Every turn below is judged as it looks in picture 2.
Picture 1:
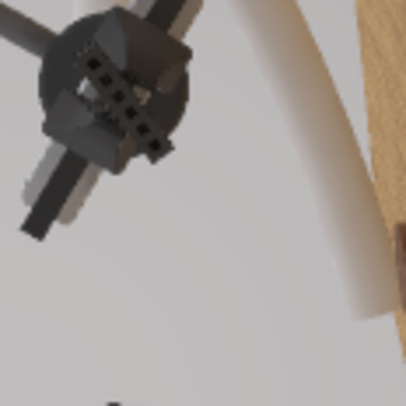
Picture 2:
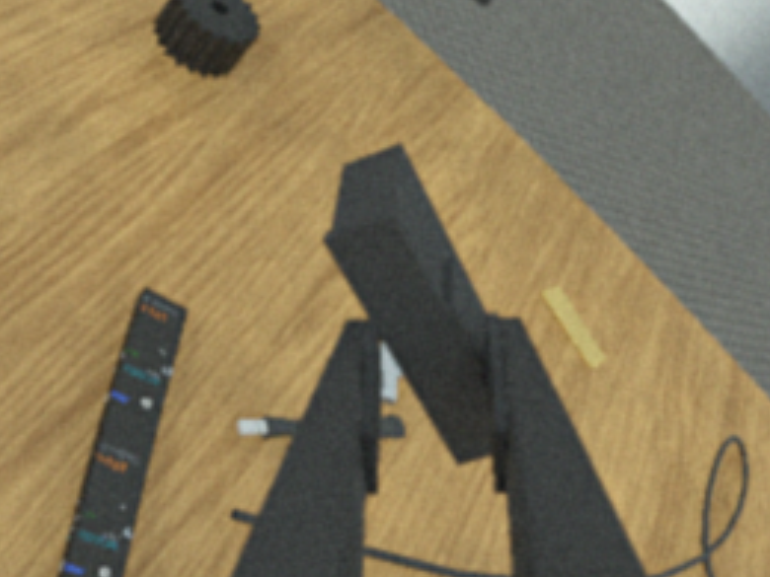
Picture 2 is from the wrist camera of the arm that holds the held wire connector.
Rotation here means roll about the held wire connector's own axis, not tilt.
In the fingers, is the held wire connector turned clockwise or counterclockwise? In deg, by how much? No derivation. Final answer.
23 degrees counterclockwise

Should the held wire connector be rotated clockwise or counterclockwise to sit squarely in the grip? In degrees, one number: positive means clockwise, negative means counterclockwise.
23
